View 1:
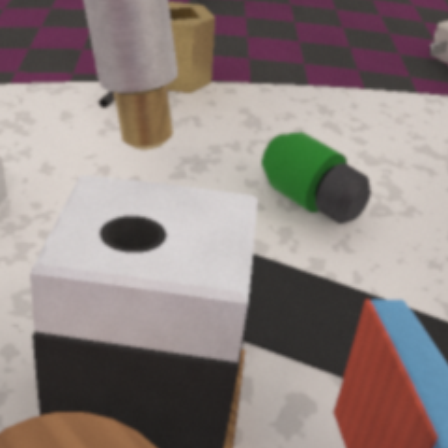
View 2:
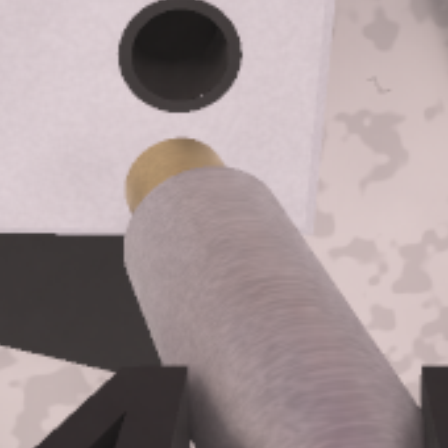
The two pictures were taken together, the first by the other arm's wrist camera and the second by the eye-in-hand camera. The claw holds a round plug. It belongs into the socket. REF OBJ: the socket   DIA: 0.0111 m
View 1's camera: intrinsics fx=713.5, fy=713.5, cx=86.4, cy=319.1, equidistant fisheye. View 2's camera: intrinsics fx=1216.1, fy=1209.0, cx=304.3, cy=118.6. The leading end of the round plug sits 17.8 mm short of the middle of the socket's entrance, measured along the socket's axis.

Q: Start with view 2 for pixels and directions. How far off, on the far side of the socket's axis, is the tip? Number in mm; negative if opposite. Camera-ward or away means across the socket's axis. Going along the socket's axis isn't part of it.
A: 7.0

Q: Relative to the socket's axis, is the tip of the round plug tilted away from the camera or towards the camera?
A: towards

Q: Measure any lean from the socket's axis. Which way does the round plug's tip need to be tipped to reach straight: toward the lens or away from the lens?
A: Away from the lens, by 2°.

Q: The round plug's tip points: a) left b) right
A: a
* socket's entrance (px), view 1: (133, 233)
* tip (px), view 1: (148, 142)
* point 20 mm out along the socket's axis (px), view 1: (135, 147)
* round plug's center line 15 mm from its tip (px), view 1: (137, 72)
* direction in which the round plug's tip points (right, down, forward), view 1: [0.18, 0.77, 0.61]
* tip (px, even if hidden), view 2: (173, 179)
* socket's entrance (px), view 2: (180, 55)
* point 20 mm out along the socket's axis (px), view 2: (191, 120)
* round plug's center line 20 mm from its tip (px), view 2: (222, 272)
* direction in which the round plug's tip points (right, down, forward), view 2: [-0.31, -0.37, 0.88]
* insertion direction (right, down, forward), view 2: [-0.15, -0.37, 0.92]
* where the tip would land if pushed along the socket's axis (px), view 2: (165, 115)
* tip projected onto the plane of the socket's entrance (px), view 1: (145, 216)

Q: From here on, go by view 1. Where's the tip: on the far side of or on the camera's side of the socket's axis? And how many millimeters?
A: 7.0 mm to the far side

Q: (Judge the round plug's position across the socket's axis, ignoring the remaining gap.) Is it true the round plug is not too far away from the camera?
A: No

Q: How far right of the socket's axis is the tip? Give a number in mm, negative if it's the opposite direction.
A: 2.6

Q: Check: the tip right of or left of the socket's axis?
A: right
